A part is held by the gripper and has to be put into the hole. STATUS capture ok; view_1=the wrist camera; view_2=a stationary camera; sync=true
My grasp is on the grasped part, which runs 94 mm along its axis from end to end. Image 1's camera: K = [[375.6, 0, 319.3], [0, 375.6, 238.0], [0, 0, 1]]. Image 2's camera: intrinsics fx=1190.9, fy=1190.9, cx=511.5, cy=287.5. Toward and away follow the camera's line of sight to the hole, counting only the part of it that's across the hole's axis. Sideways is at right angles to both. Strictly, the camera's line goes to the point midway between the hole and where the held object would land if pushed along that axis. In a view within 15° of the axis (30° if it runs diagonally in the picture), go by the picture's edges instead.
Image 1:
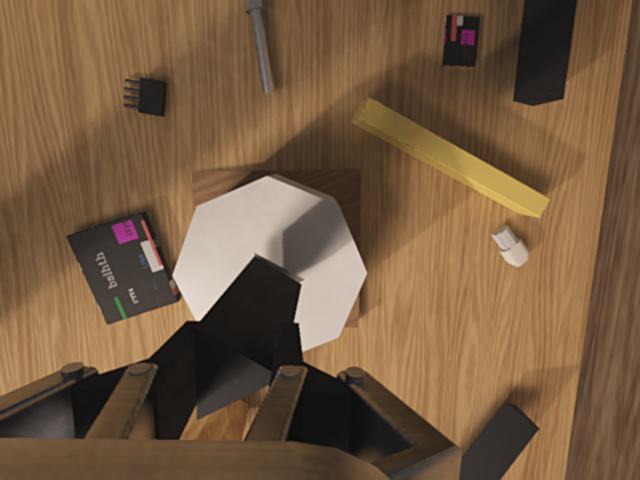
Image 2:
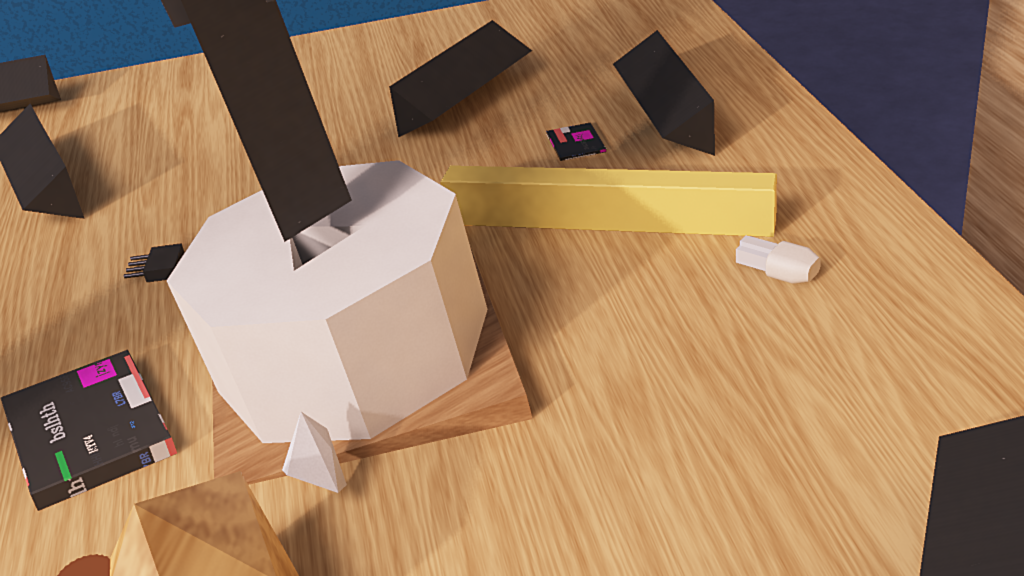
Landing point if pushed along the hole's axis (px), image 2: x=315, y=238
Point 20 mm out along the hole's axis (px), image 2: x=298, y=195
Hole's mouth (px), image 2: x=315, y=240
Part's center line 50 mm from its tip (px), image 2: x=256, y=93
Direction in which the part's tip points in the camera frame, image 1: [0.01, -0.18, 0.98]
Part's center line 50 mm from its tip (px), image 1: x=252, y=318
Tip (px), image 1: x=270, y=283
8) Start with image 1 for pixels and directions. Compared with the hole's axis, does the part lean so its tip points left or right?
Right
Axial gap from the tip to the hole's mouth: 11 mm
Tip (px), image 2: x=306, y=214
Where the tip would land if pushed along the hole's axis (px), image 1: x=272, y=277
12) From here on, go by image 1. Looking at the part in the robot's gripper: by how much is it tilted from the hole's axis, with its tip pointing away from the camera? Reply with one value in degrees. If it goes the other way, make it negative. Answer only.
0
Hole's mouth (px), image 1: x=272, y=280
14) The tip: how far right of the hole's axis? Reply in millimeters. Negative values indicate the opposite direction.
0
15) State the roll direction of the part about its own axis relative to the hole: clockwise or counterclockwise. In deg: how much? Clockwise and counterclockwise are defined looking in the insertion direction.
Clockwise, 2 deg
